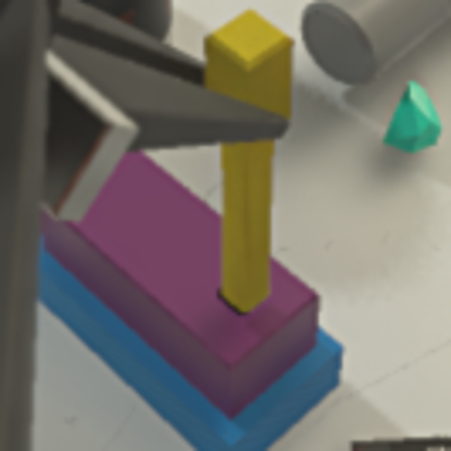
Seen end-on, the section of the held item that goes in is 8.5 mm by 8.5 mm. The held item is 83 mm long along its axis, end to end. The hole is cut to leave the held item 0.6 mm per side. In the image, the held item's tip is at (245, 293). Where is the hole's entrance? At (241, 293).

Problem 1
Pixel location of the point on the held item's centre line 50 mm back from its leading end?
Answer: (247, 151)
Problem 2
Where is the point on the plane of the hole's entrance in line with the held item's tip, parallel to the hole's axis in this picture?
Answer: (245, 306)
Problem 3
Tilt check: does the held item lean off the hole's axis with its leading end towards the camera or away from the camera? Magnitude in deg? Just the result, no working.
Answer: 0°
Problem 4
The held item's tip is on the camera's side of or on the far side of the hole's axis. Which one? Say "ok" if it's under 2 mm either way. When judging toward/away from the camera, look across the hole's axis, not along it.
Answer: Camera's side
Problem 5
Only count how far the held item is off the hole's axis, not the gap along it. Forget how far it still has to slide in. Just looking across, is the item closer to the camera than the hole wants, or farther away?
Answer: closer
